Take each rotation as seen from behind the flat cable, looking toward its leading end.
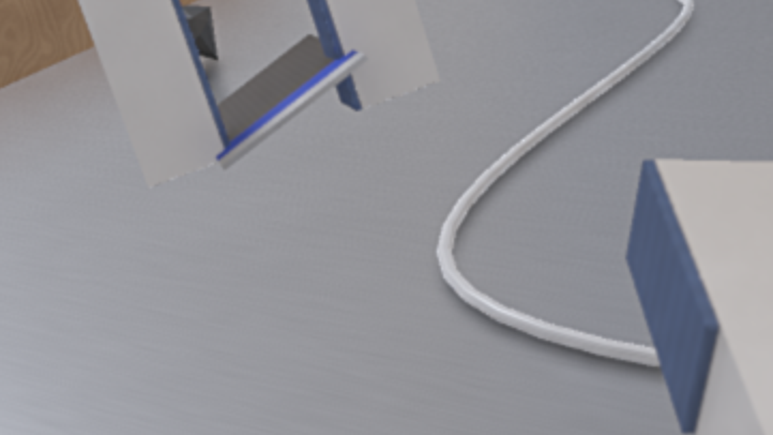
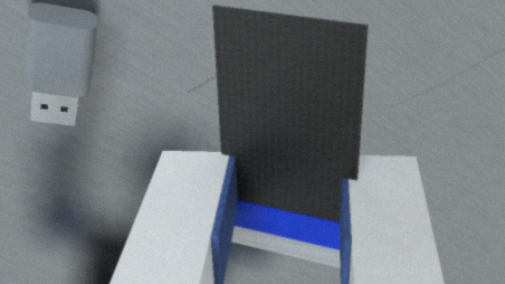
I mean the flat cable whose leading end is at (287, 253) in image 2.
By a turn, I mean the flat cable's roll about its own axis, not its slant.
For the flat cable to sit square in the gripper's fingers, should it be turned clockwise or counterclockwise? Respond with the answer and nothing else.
counterclockwise
